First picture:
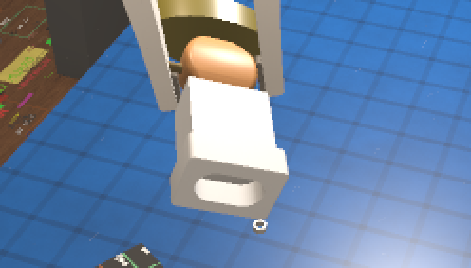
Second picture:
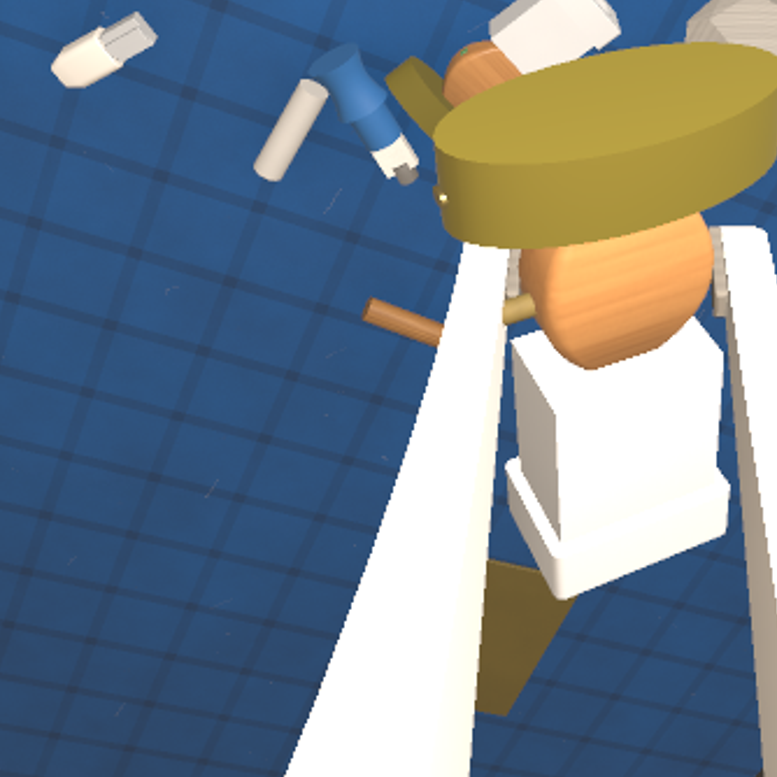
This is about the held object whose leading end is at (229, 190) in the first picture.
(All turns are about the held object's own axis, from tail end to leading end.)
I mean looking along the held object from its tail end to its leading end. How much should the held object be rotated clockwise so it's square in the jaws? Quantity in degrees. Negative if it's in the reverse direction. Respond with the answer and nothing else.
26
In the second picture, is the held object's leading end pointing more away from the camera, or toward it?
away
